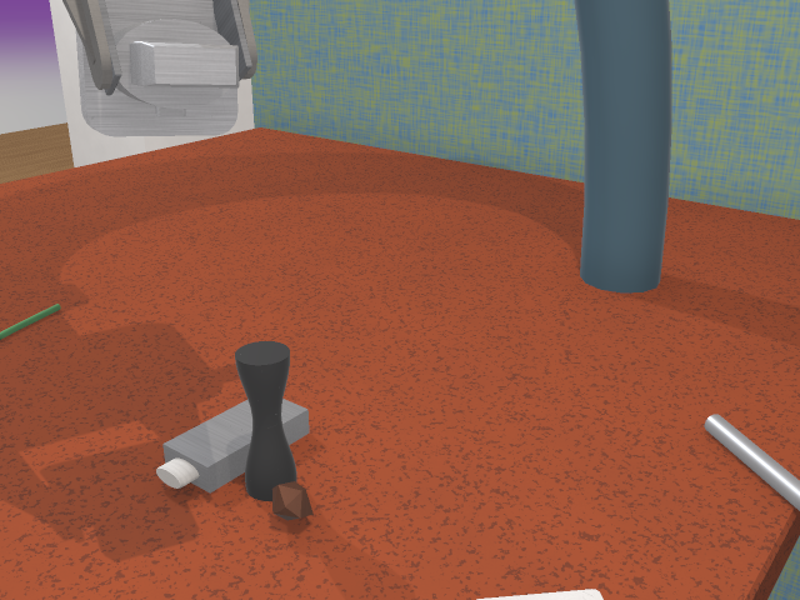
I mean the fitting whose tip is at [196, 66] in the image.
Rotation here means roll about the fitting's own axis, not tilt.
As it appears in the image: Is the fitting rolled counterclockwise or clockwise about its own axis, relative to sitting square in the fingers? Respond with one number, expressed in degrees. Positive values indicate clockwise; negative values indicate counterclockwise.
5
